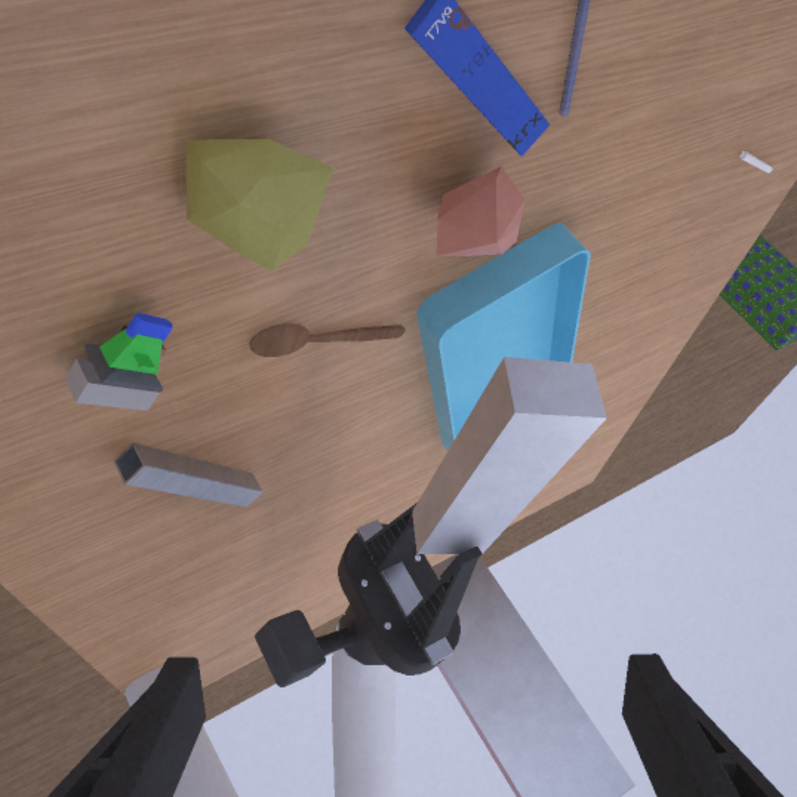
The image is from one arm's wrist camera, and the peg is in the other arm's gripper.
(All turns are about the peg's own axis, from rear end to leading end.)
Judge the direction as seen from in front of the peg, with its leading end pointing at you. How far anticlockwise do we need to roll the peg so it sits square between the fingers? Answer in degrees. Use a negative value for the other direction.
24.4
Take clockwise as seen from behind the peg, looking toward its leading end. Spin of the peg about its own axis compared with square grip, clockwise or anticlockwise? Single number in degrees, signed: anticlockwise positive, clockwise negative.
24.4
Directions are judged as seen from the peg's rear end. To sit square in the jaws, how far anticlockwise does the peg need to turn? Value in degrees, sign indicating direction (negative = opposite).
-24.4
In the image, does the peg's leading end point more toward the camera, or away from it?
toward
